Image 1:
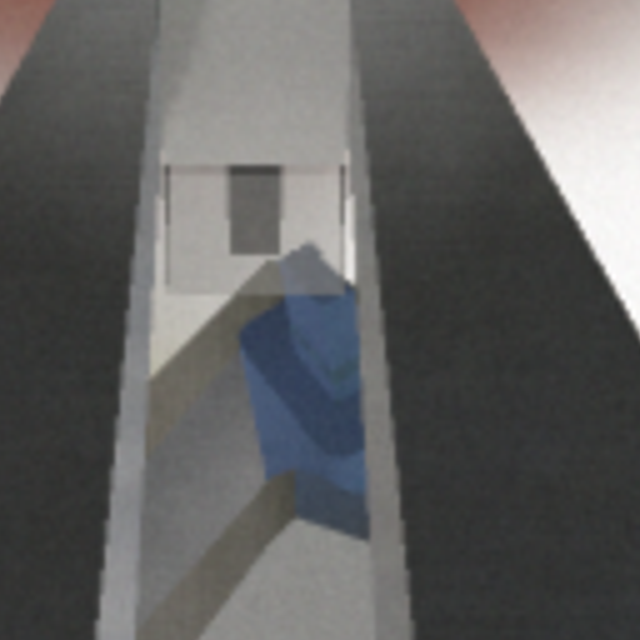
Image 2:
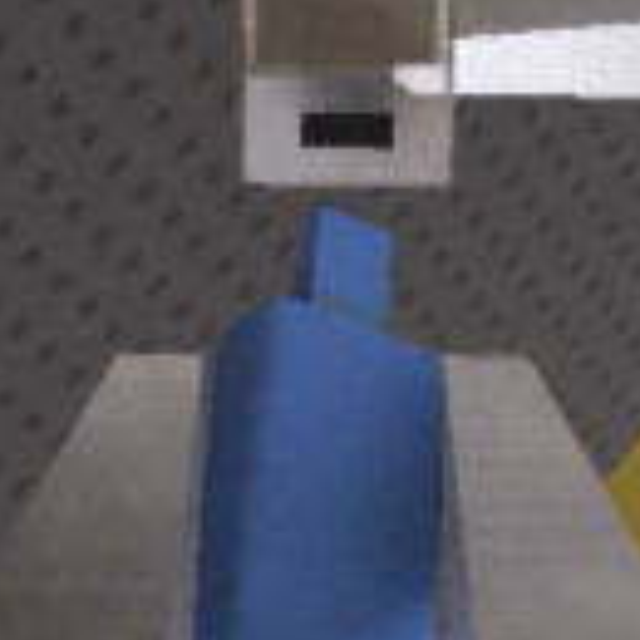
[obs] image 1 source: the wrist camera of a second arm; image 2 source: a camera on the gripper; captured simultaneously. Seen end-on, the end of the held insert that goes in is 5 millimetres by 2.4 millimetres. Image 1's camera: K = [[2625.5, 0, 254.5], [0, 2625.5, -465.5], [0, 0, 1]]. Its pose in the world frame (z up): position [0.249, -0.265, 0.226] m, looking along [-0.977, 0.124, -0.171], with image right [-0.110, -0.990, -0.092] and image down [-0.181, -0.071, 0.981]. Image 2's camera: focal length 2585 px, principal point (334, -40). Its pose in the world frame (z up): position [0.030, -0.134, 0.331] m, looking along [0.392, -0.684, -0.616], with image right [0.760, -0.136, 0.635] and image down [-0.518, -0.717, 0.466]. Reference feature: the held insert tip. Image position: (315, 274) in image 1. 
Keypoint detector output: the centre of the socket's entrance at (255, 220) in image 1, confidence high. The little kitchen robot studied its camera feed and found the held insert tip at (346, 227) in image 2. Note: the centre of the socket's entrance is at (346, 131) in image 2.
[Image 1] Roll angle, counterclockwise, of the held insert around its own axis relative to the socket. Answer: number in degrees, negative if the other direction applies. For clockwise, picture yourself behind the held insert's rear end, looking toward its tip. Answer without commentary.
-31
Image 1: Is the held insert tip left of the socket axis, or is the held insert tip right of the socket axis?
right
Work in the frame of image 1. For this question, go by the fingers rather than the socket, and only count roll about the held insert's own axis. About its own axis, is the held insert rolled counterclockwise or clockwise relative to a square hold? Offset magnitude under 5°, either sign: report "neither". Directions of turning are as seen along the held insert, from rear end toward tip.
clockwise
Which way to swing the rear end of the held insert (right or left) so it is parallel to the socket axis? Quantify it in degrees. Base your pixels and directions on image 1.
7° left
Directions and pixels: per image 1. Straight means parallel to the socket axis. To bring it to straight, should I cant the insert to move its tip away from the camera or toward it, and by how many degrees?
Tip away from the camera, 5°
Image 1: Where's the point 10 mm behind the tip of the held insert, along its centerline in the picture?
(333, 378)
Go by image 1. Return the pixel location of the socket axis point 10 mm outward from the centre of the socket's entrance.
(255, 338)
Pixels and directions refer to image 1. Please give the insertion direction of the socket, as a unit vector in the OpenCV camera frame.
[0.00, -0.87, -0.50]
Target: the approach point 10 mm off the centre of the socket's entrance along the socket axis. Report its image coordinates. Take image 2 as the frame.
(346, 259)
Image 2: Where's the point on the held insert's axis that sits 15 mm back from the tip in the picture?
(326, 449)
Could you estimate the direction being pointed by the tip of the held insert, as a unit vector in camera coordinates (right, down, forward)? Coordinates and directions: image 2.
[0.08, -0.77, 0.63]
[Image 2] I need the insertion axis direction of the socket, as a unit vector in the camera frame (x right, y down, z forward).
[0.00, -0.69, 0.72]
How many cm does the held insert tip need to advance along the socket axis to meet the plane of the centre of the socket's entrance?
0.44 cm
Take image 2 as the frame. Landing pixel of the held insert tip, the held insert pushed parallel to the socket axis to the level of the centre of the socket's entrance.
(346, 172)
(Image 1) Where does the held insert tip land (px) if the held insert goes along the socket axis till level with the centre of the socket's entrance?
(316, 220)
